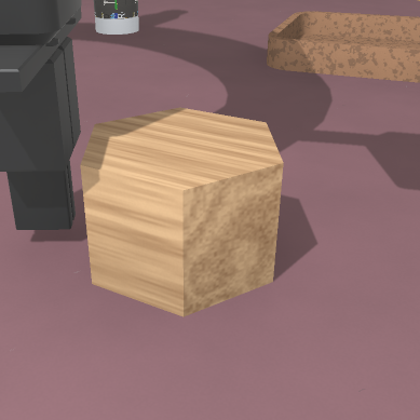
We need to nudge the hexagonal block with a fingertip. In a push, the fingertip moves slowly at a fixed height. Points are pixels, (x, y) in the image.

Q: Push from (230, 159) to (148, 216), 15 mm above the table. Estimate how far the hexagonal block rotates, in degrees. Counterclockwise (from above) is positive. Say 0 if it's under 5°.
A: 34
